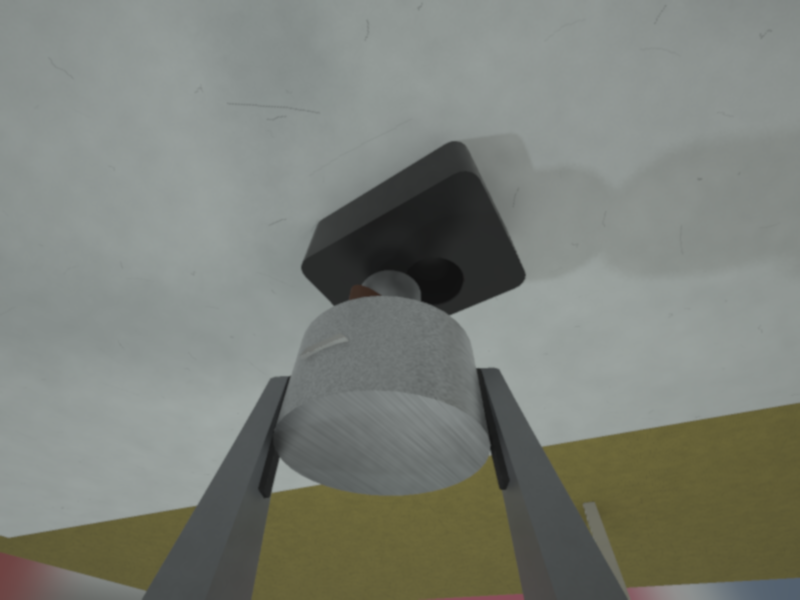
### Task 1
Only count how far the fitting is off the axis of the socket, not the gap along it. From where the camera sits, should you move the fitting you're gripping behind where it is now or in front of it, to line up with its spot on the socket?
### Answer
Behind

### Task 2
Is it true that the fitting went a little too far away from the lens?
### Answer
No

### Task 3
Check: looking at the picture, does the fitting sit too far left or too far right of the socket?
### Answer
Too far left
